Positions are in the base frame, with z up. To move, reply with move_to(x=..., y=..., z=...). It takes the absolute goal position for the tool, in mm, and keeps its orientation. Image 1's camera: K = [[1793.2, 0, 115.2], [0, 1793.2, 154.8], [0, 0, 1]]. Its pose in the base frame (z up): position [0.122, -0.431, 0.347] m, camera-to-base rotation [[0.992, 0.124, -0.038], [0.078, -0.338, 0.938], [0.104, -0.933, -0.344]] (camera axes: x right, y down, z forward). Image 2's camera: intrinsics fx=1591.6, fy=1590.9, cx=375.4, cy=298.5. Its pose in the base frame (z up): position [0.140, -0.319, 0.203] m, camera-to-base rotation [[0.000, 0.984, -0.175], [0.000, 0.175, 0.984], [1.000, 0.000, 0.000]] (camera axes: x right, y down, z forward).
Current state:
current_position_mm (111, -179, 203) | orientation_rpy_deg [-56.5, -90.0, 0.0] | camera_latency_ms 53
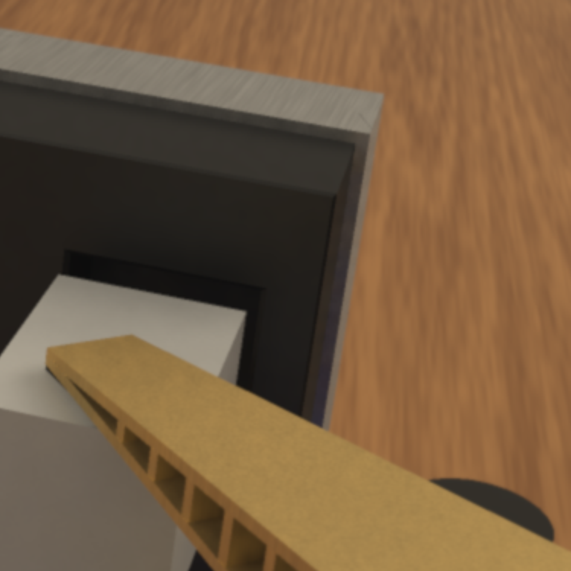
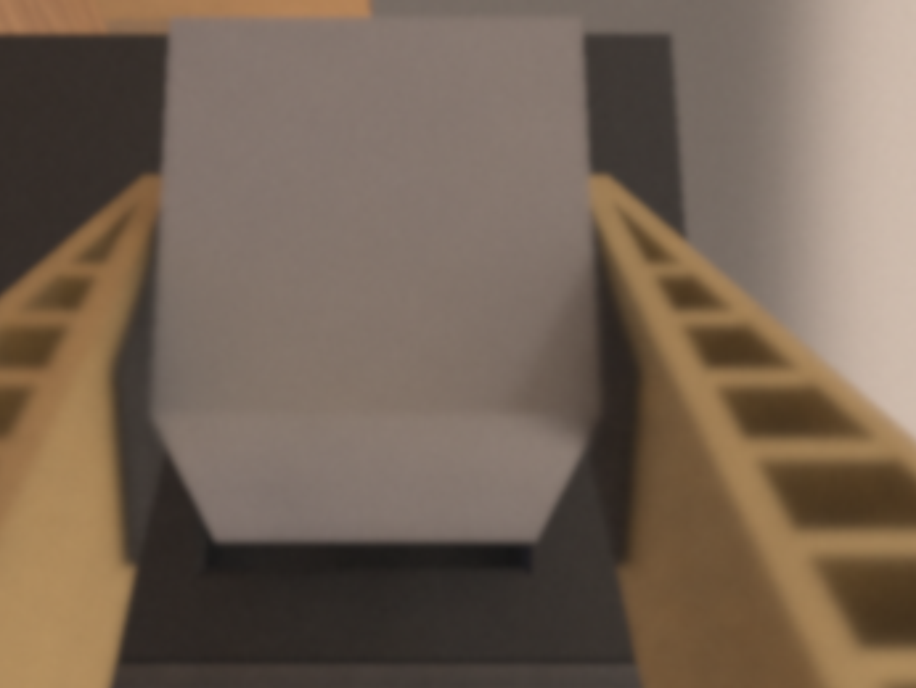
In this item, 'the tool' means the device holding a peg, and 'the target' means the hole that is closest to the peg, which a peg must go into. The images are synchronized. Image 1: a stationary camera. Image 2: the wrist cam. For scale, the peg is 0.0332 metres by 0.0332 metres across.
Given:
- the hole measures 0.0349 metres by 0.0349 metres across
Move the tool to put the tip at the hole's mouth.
move_to(x=113, y=-169, z=202)
